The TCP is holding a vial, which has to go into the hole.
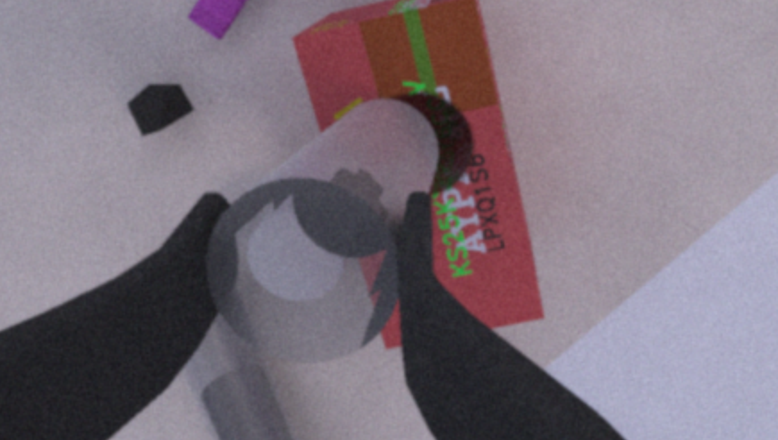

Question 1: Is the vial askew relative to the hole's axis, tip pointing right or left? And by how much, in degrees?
Right, 2°
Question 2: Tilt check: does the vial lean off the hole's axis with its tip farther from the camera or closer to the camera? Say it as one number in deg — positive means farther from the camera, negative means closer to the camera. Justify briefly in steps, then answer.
Tip at (385, 150)
50 mm back along its center line: (350, 203)
If it were straight, that would be at (354, 231)
The difference has a component of 25.5 px closer to the camera
At about 5.38 px/mm, that's 25.5 / 5.38 = 4.7 mm
Its tail end leans asin(4.7 / 50) = 5° that way, so its tip points farther from the camera
So: 5
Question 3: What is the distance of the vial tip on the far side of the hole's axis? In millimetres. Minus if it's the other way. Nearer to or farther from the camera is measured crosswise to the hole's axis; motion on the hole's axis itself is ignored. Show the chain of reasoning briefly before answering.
Tip at (385, 150), hole at (419, 146)
Gap along the axis ≈ 1.3 mm
Pushed straight in, it lands at (386, 149)
Its miss has a component of 12.9 px farther from the camera
Scale that way ≈ 4.08 px/mm
Offset = 12.9 / 4.08 = 3.2 mm
So: 3.2
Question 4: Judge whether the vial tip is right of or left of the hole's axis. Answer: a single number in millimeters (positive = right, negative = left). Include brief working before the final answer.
Tip at (385, 150), hole at (419, 146)
Gap along the axis ≈ 1.3 mm
Pushed straight in, it lands at (386, 149)
Its miss has a component of 30.7 px left
Scale that way ≈ 4.28 px/mm
Offset = 30.7 / 4.28 = 7.2 mm
So: -7.2
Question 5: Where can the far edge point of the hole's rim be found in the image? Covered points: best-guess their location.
(404, 194)
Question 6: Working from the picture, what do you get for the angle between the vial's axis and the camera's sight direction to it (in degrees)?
12°
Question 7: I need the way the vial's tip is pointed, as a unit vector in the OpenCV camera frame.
[0.01, -0.25, 0.97]
